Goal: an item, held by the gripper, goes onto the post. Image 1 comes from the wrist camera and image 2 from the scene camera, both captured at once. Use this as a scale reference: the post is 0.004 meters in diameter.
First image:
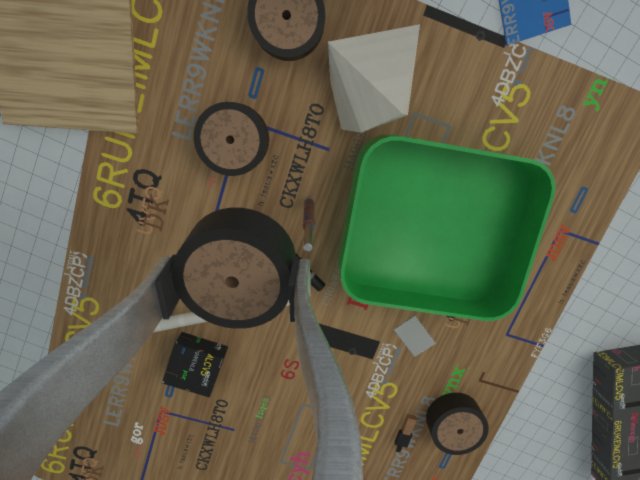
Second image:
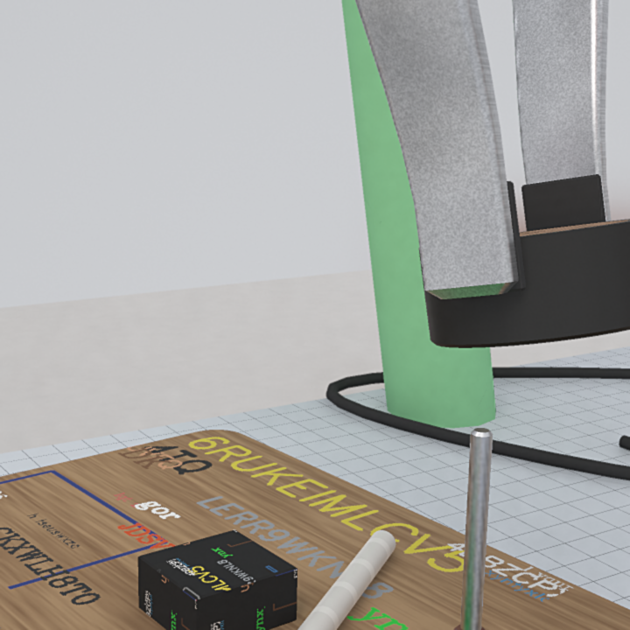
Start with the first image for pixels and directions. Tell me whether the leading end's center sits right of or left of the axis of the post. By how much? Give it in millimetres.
27 mm left

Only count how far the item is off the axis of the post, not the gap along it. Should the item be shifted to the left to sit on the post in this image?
No

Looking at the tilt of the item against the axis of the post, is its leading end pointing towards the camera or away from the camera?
Towards

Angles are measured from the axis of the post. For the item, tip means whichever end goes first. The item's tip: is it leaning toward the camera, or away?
toward
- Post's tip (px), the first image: [307, 247]
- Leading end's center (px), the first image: [242, 256]
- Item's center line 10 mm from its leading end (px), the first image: [237, 268]
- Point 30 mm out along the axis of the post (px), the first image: [307, 271]
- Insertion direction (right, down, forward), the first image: [-0.03, -0.28, 0.96]
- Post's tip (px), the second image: [481, 430]
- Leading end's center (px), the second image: [545, 330]
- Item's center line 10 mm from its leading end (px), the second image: [539, 280]
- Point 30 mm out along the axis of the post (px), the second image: [491, 268]
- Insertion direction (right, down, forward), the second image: [-0.02, 0.97, 0.23]
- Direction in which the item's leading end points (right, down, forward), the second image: [0.13, 0.99, 0.07]
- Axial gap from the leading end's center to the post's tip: 13 mm
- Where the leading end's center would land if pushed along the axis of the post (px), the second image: [541, 394]
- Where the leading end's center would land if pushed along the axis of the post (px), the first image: [246, 246]

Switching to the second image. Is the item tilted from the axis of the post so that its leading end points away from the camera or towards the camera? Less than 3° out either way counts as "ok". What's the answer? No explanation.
Towards

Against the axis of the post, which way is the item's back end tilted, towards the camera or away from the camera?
Away

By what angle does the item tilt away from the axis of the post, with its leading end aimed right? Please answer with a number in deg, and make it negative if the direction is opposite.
+10

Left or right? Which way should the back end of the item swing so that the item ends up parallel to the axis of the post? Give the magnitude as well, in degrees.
10° right
